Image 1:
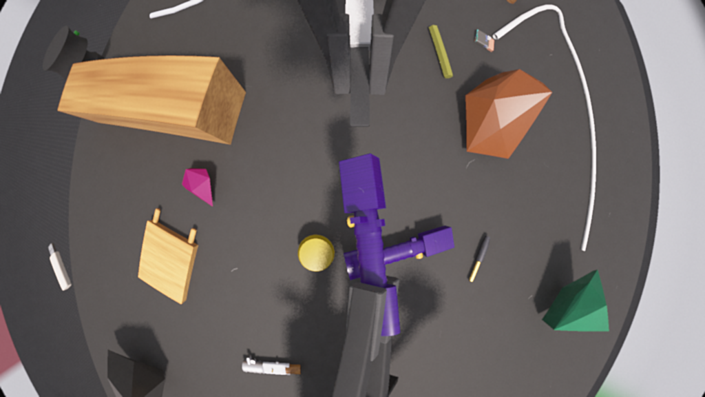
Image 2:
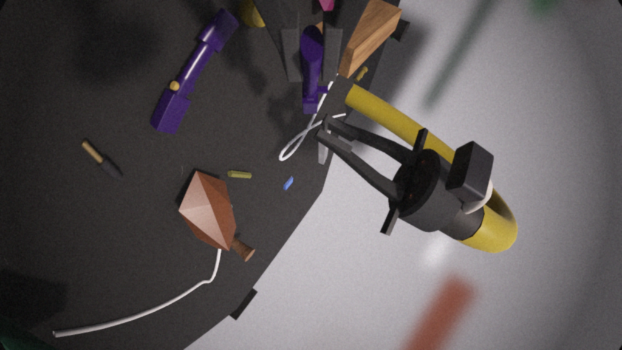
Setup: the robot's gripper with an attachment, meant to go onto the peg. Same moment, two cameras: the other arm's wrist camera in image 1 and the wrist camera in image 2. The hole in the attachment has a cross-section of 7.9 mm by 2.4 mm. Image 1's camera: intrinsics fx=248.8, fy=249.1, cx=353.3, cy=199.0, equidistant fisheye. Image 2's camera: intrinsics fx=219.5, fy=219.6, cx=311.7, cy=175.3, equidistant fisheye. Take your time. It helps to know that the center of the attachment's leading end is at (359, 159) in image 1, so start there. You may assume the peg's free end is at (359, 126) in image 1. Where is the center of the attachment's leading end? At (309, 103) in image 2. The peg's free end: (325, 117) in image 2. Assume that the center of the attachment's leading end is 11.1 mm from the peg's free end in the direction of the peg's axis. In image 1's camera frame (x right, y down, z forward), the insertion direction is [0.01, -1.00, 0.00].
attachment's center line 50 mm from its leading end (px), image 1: (372, 275)
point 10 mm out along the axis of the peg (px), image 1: (359, 151)
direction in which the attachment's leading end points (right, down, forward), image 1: [-0.11, -0.99, 0.12]
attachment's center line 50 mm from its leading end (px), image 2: (310, 71)
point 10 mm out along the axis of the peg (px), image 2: (326, 111)
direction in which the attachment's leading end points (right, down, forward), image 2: [-0.02, 0.01, 1.00]
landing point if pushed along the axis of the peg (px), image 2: (310, 110)
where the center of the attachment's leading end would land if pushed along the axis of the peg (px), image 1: (359, 134)
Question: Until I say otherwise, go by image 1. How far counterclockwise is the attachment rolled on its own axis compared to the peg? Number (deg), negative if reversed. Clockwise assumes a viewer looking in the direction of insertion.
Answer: +24.0
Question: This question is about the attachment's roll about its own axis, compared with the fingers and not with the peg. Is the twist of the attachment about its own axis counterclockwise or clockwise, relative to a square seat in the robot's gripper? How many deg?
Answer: counterclockwise, 0.1°
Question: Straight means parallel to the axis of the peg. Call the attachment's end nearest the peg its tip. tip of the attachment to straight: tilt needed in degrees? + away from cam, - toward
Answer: -6.8°
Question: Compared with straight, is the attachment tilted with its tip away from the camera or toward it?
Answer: It's tilted with its tip away from the camera.
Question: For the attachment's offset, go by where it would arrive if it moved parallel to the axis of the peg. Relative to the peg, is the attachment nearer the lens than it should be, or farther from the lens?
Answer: Farther
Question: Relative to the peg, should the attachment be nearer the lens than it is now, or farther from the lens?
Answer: Nearer
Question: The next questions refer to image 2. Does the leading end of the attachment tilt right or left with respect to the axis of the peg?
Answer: left
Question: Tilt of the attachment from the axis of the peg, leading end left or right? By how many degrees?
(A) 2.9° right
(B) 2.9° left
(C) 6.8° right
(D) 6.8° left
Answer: B
